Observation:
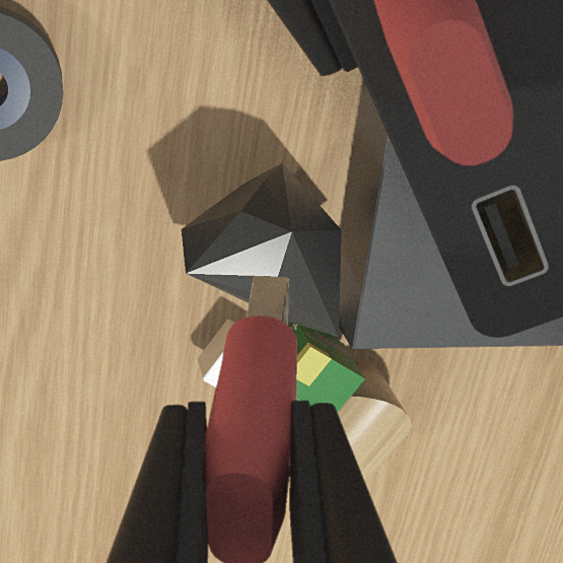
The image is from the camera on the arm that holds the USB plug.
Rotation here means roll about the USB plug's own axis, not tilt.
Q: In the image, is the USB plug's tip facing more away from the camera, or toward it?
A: Away
